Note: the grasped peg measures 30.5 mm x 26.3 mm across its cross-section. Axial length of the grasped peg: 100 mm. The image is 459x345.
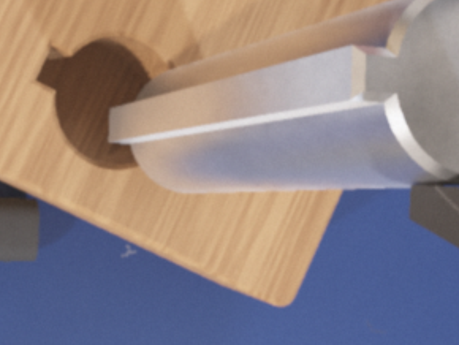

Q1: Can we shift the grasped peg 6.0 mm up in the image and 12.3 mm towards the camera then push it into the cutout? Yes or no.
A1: No. Tilt the grasped peg's back end 5° down in the image, pivoting on its tip. Turn it 22° clockwise, as seen from its back end. Then make that move, and push it straight in.

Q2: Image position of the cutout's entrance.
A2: (118, 100)

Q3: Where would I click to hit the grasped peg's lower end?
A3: (186, 130)

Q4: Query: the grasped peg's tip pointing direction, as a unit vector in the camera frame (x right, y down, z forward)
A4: [-0.32, 0.02, 0.95]

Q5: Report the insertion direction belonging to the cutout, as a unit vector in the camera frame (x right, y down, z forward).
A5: [-0.31, -0.06, 0.95]

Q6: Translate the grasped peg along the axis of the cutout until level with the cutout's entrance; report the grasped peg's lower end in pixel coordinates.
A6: (171, 129)

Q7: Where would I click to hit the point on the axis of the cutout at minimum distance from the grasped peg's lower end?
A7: (131, 100)
